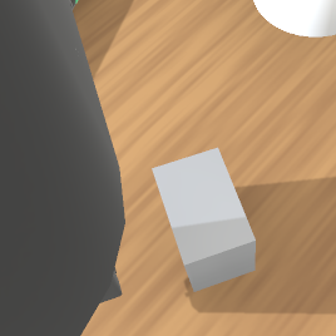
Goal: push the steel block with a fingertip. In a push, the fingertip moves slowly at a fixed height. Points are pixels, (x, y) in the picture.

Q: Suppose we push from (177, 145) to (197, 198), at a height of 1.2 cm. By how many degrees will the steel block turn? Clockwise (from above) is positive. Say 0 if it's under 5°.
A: 0

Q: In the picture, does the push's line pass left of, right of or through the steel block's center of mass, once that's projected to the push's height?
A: Through it

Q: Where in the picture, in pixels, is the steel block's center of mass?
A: (205, 221)

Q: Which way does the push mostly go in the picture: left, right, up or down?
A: down
